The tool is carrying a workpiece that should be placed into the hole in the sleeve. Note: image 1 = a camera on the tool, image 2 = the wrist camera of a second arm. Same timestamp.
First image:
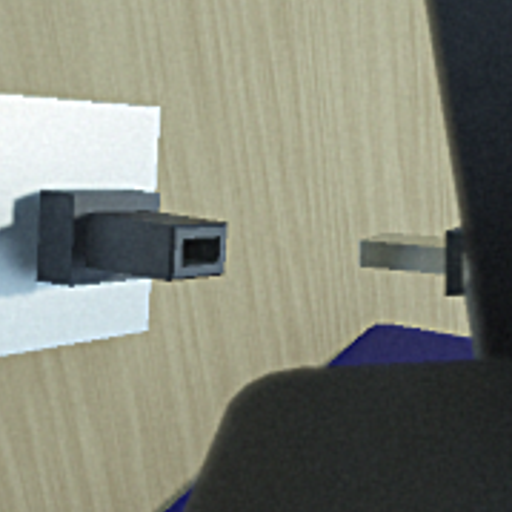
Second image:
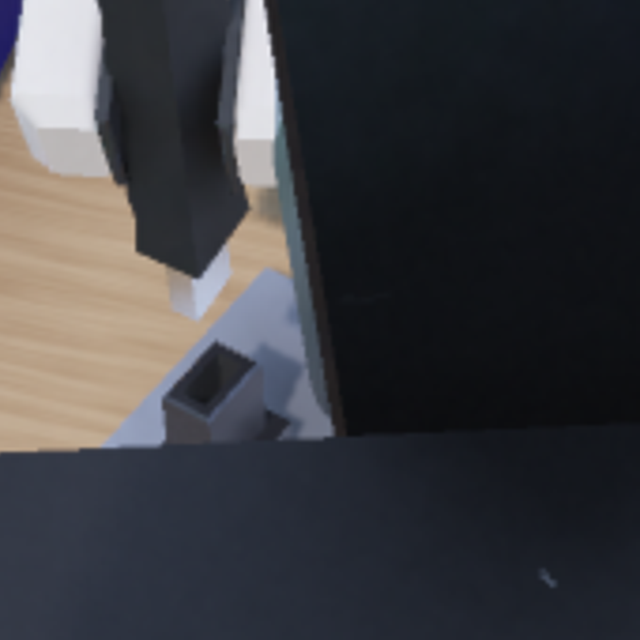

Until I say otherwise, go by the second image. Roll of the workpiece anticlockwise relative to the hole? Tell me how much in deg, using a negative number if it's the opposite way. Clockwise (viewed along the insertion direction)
+5

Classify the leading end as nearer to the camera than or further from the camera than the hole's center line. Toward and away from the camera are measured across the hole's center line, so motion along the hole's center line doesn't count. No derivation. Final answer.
nearer

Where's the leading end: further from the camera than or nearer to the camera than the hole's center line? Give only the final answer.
nearer

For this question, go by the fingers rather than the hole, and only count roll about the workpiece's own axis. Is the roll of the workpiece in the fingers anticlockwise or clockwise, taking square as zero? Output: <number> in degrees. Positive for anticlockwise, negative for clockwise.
-25

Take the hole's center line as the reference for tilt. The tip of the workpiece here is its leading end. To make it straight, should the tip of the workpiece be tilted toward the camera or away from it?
The tip should be tilted 6° toward the camera.

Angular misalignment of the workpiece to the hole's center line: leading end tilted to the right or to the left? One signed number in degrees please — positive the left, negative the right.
-1

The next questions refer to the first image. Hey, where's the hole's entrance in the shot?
(201, 251)

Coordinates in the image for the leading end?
(371, 249)

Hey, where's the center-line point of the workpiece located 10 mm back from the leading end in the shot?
(459, 256)

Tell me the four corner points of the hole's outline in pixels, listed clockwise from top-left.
(182, 238), (220, 236), (219, 263), (180, 267)

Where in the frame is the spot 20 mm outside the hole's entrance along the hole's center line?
(361, 277)

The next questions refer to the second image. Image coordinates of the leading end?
(201, 293)

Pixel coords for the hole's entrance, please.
(212, 378)

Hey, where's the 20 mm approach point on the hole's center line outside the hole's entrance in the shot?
(201, 251)

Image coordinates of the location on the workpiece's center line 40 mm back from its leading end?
(165, 13)

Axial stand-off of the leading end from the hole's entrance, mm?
18.9 mm

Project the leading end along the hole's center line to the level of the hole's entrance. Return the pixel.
(212, 412)

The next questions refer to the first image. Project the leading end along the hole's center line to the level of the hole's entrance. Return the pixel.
(223, 226)
